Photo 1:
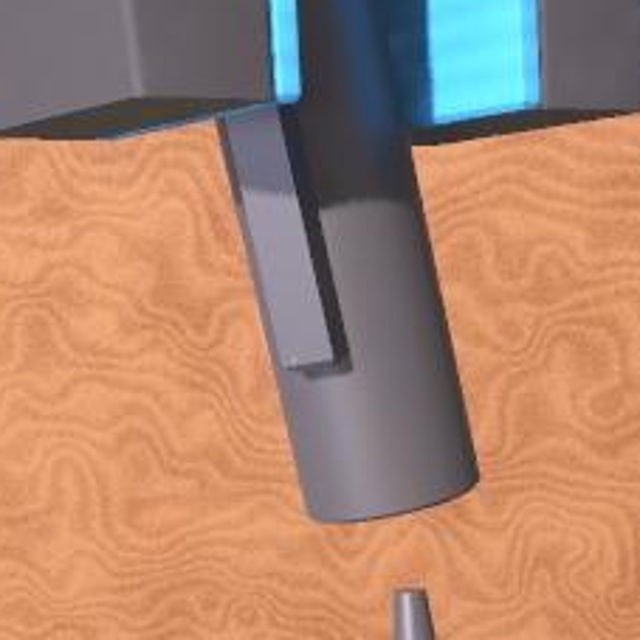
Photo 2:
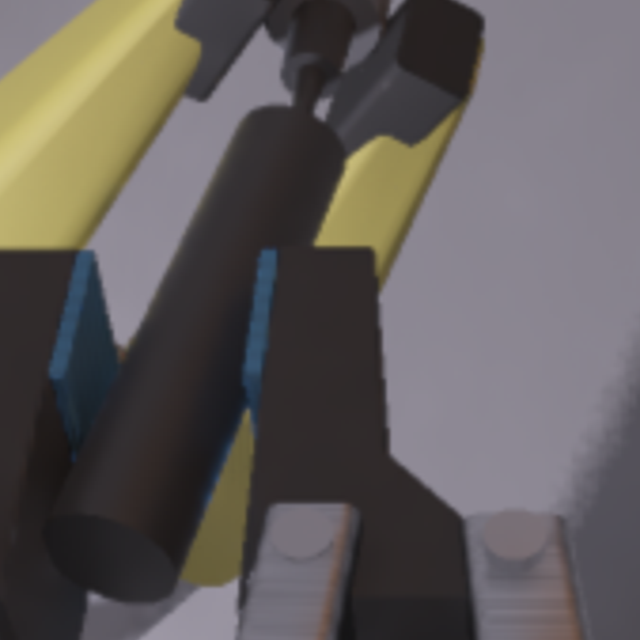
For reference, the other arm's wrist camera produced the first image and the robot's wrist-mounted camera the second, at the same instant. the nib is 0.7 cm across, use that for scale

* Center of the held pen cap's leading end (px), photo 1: (394, 499)
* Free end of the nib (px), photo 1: (409, 590)
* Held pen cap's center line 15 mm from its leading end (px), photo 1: (344, 272)
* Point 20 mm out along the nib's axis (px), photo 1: (380, 281)
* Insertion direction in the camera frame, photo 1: [0.09, 0.98, 0.18]
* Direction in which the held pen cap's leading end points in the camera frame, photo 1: [0.20, 0.95, 0.26]
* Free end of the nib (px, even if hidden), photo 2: (301, 116)
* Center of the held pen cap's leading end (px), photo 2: (291, 148)
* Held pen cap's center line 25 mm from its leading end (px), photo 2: (210, 328)
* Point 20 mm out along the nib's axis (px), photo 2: (269, 252)
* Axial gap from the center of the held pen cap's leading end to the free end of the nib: 0.59 cm
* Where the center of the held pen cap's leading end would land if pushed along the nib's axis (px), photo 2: (300, 110)
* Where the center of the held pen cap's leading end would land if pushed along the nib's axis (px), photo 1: (403, 589)
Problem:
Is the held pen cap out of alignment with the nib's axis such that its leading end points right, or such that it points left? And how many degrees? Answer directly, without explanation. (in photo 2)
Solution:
7.9° right
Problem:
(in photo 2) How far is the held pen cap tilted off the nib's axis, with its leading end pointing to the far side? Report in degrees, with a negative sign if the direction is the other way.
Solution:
-2.3
